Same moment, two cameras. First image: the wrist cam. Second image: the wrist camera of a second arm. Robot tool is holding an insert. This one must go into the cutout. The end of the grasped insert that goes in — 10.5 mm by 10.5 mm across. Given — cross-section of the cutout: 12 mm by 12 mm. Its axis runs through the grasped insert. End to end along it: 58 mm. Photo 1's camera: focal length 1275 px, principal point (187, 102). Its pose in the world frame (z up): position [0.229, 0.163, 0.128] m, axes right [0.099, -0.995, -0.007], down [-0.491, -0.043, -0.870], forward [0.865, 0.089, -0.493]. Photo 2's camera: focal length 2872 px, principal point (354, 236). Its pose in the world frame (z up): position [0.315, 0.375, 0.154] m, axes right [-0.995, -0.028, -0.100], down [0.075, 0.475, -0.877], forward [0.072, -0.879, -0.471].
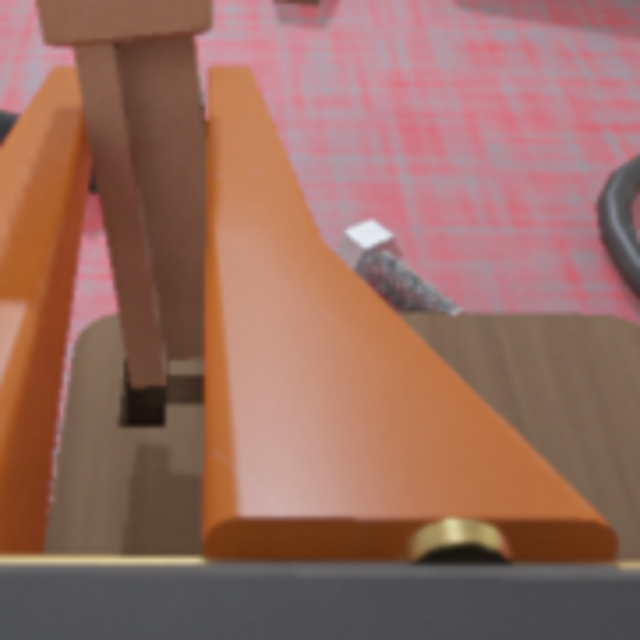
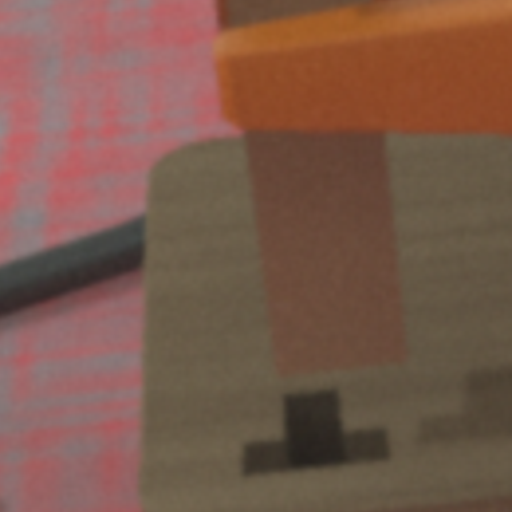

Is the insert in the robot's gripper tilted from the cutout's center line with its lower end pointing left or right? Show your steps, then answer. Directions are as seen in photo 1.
Lower end at (182, 349)
30 mm back along its center line: (147, 106)
If it were straight, that would be at (179, 104)
The difference has a component of 32.0 px left
At about 10.56 px/mm, that's 32.0 / 10.56 = 3.0 mm
Its top leans asin(3.0 / 30) = 6° that way, so its lower end points right
Final answer: right
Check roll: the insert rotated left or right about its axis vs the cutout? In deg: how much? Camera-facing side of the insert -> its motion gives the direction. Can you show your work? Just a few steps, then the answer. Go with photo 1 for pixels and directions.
Across its lower end, its midline runs from (133, 353) to (231, 346)
Matched to the cutout, that would run from (133, 353) to (231, 346)
So it's rolled about 0°
Final answer: 0 degrees
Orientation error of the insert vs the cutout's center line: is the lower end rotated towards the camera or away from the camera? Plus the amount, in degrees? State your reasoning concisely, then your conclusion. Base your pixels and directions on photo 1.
If it were straight, the insert would be seen about 49° from end-on
It's seen about 50° from end-on
Its top leans 50 - 49 = 1° away from the camera, so its lower end points towards the camera
Final answer: 1 degree towards
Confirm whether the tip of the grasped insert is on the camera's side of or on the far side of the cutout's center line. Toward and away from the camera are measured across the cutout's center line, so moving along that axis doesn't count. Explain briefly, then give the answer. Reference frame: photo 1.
Photo 1: lower end at (182, 349), cutout at (175, 389)
Photo 2: lower end at (338, 331), cutout at (313, 428)
Let g be the gap along the axis, d the offset away from photo 1's camera, and s the offset to the right in photo 1
s ≈ 0.8 mm
In photo 1 it looks 4.1 mm out along the axis: 0.74 g + 0.67 d = 4.1
In photo 2 it looks 3.0 mm across the axis (right is positive): -1.0 d - 0.01 s = 3.0
Solving: g = 8.3 mm, d = -3.0 mm
Final answer: camera's side
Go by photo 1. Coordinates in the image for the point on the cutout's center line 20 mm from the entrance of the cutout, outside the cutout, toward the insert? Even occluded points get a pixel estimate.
(173, 243)
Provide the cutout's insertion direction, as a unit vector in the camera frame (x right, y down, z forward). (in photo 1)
[0.01, 0.87, 0.49]
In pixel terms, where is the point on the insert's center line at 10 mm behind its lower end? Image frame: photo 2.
(326, 228)
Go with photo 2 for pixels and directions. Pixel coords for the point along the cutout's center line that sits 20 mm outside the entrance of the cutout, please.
(286, 213)
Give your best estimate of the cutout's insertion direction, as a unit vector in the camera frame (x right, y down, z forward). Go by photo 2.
[0.10, 0.88, 0.47]
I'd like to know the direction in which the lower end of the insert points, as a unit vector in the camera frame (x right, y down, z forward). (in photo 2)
[0.09, 0.83, 0.56]
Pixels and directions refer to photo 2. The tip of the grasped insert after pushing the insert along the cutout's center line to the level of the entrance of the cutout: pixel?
(349, 418)
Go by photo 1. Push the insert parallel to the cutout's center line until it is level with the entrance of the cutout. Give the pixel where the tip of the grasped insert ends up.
(183, 408)
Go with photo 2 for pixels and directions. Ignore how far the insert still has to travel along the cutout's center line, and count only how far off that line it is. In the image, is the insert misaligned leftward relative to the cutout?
No
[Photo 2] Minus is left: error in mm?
3.0 mm
